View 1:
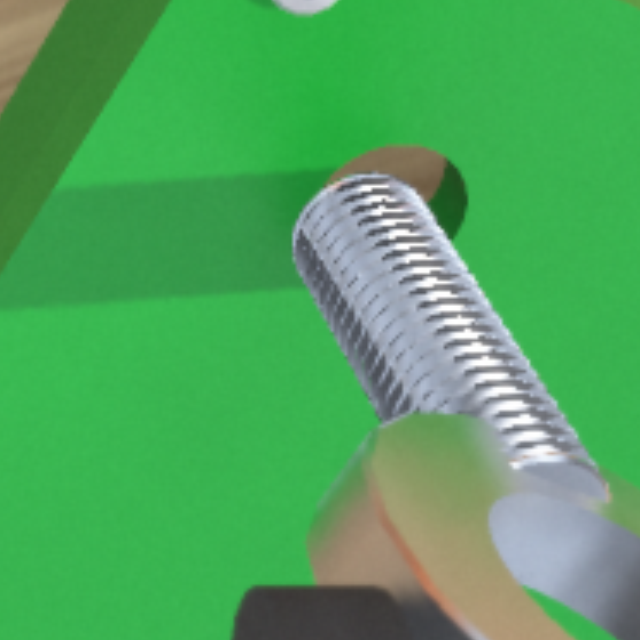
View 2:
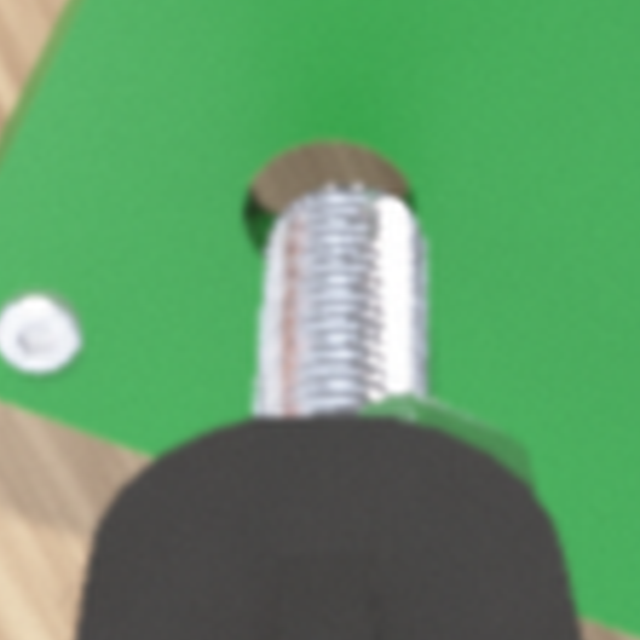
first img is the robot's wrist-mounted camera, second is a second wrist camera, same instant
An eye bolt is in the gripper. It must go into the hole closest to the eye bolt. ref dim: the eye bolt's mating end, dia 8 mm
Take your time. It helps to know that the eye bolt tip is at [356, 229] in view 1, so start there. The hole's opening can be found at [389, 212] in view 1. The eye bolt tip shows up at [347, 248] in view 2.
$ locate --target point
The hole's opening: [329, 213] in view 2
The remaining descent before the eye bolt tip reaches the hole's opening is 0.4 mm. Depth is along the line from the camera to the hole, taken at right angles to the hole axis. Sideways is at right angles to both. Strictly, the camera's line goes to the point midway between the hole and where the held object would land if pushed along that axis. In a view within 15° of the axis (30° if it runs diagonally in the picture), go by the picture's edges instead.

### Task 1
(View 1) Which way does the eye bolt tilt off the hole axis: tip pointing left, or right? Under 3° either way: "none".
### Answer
left
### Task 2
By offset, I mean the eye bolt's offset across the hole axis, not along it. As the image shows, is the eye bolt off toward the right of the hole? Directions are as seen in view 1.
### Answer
No
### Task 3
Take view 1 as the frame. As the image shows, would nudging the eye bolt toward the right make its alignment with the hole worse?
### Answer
No
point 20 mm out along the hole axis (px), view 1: [484, 418]
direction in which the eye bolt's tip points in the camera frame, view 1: [-0.10, -0.59, 0.80]
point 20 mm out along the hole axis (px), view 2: [331, 465]
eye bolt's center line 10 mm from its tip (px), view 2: [343, 356]
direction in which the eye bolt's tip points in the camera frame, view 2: [0.05, -0.45, 0.89]
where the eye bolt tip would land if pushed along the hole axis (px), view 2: [346, 243]
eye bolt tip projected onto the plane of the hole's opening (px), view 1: [355, 226]
